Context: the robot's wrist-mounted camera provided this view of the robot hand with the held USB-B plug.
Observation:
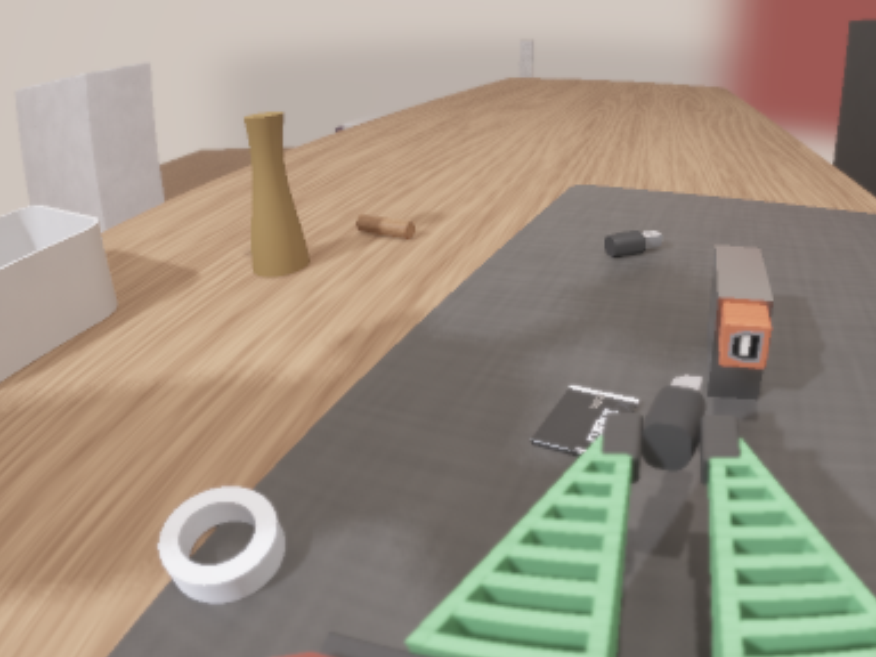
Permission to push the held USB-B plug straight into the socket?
Not yet. Tilt the held USB-B plug's rear end 6 degrees right and 10 degrees to the far side, pivoting on its tip. Turn it 2 degrees clockwise, as seen from its rear end. Move the held USB-B plug 16.3 mm right and 3.0 mm to the far side. Then slide it straight in.
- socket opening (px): [745, 346]
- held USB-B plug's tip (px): [687, 389]
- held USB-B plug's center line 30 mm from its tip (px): [666, 445]
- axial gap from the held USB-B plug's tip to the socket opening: 26.5 mm
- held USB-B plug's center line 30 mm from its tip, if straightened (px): [683, 466]
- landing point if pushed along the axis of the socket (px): [690, 340]
